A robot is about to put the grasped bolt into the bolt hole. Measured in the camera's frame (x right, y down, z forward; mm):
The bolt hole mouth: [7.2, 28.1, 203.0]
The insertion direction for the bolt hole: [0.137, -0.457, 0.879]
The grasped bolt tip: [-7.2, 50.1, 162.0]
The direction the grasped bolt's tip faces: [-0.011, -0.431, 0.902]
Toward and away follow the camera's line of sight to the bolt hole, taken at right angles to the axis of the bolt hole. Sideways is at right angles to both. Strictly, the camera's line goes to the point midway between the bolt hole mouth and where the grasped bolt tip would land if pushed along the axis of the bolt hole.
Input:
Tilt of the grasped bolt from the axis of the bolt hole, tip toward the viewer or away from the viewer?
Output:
Away
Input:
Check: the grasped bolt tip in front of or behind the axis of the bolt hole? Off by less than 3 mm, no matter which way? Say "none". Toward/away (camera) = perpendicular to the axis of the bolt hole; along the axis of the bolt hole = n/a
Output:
none
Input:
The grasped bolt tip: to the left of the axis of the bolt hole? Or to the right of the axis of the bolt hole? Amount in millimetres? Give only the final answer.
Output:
7.7 mm left
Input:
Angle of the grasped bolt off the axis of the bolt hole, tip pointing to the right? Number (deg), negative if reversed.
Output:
-8
